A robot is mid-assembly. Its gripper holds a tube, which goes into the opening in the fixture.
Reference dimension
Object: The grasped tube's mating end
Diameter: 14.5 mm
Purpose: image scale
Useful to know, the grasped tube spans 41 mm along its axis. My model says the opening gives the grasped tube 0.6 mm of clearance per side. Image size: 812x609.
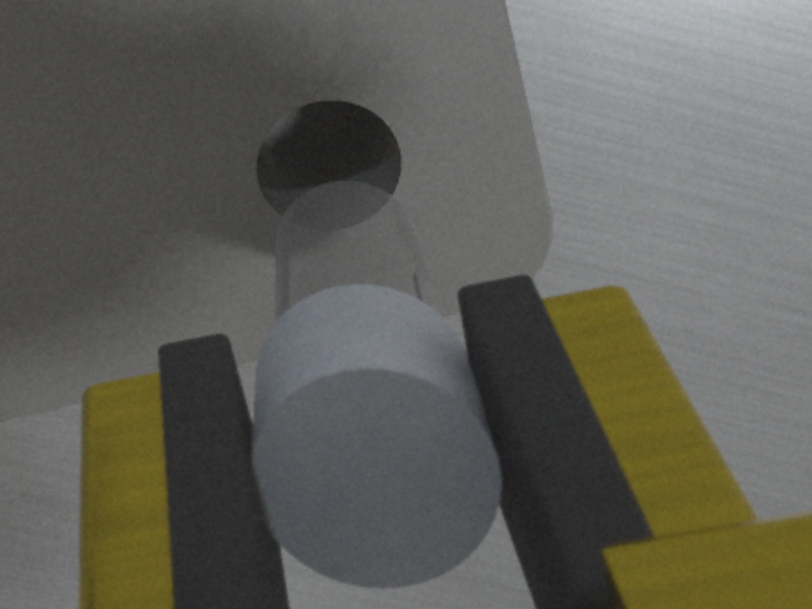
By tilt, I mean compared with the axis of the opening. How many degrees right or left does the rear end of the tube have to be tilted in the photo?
4° right.

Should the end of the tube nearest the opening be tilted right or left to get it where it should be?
left

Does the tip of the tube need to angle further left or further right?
Further left

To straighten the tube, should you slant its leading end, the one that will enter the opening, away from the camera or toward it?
toward

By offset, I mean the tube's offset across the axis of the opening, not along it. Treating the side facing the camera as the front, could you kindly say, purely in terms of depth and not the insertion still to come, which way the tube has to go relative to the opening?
Toward the front
